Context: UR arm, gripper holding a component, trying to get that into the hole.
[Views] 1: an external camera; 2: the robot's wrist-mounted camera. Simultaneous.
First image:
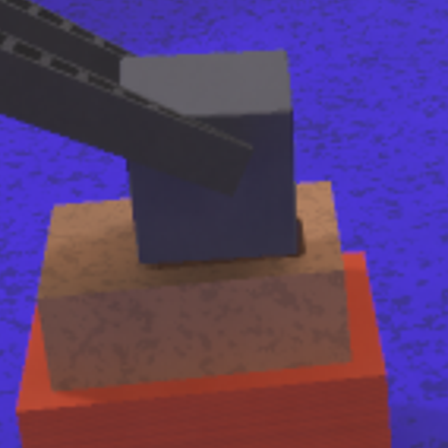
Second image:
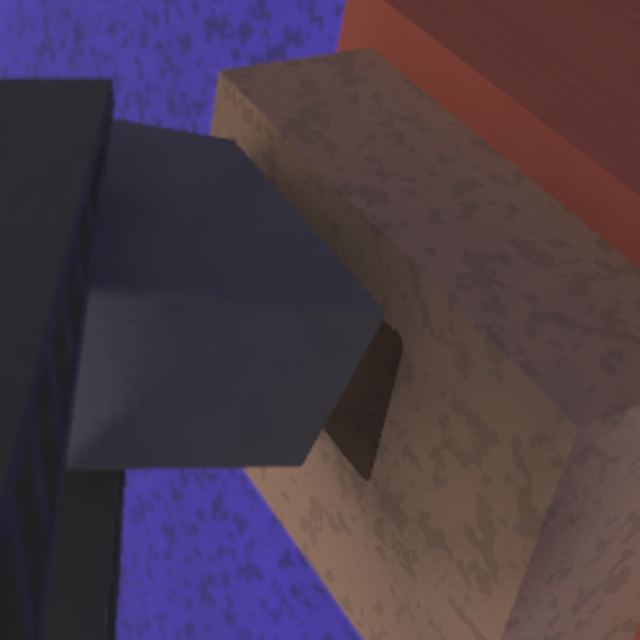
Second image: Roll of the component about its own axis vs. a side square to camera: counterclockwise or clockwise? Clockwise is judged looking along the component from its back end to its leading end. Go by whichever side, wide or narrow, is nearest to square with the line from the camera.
clockwise
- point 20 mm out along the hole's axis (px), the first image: (217, 168)
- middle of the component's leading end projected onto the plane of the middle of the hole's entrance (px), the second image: (315, 281)
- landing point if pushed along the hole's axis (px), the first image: (220, 255)
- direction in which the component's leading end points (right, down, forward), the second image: [0.79, 0.14, 0.60]
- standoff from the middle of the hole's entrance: 7.4 mm
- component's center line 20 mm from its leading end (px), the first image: (212, 165)
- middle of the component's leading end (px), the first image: (217, 228)
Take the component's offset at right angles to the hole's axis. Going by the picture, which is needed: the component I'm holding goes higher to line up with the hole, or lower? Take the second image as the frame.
lower
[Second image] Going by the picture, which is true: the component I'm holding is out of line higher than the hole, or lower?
higher
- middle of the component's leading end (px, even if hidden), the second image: (265, 293)
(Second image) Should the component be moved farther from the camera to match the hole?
Yes
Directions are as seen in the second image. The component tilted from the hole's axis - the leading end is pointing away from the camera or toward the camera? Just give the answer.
away
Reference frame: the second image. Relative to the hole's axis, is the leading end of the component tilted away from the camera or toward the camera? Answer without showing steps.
away
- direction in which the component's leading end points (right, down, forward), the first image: [-0.04, 0.70, 0.71]
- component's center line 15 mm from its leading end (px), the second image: (164, 284)
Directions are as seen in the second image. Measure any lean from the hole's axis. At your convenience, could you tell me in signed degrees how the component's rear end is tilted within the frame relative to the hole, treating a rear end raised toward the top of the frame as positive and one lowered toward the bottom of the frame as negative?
+15°
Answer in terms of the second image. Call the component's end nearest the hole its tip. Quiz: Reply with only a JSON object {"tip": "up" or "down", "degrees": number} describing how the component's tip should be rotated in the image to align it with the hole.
{"tip": "up", "degrees": 15}
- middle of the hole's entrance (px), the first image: (226, 243)
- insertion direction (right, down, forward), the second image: [0.86, -0.16, 0.48]
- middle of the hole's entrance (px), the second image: (301, 317)
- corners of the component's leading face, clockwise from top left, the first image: (140, 202), (291, 193), (296, 254), (140, 264)
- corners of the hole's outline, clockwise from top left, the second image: (240, 163), (405, 340), (368, 486), (219, 298)
